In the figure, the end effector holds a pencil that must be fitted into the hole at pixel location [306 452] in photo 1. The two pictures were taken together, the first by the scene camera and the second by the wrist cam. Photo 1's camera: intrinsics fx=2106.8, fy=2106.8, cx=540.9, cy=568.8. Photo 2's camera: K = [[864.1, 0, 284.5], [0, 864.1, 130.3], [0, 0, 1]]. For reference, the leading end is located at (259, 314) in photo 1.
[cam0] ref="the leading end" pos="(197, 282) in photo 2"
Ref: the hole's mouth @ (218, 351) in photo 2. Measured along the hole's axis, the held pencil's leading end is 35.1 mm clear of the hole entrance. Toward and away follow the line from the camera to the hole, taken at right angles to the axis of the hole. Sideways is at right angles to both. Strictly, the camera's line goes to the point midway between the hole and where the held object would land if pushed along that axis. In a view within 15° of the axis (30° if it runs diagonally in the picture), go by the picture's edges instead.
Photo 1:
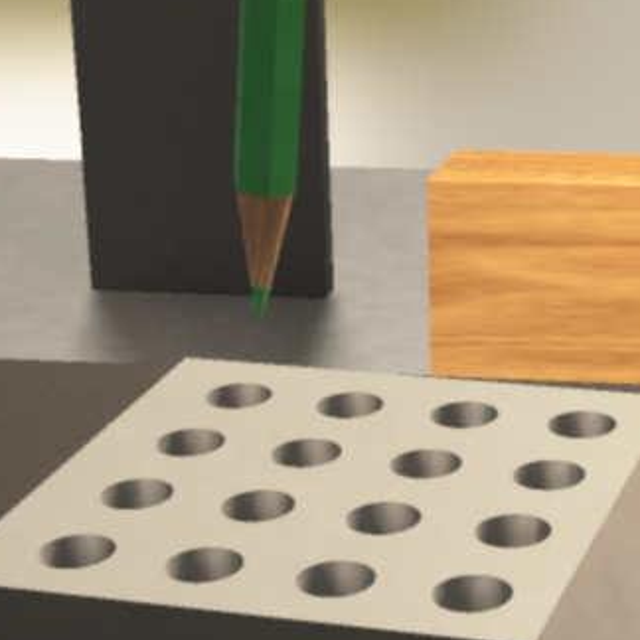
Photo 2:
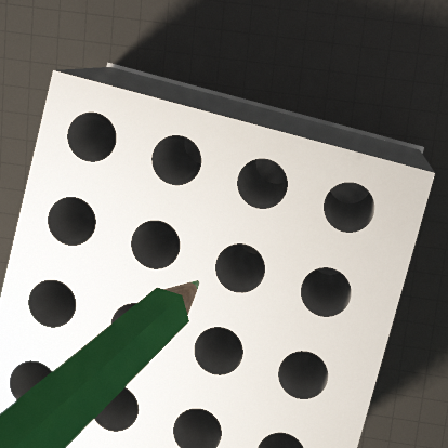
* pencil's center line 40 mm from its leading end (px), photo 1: (270, 53)
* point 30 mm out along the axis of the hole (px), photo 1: (291, 287)
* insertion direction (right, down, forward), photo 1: [0.03, 0.89, 0.46]
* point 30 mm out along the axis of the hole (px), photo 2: (196, 399)
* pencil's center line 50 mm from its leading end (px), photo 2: (94, 376)
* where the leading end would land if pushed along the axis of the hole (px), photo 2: (223, 244)
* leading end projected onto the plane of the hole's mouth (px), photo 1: (278, 520)
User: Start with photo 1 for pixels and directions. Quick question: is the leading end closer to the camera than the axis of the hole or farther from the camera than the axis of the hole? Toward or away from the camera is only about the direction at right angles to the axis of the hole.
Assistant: closer
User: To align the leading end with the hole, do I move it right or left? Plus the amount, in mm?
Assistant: right, 6 mm
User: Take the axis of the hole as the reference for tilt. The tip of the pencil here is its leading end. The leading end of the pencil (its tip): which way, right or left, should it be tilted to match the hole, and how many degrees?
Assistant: Right, 7°
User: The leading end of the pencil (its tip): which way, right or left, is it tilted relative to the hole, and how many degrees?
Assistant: Left, 7°
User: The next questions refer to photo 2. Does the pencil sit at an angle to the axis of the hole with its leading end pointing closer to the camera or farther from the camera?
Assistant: closer
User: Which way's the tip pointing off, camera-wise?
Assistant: Toward the camera.
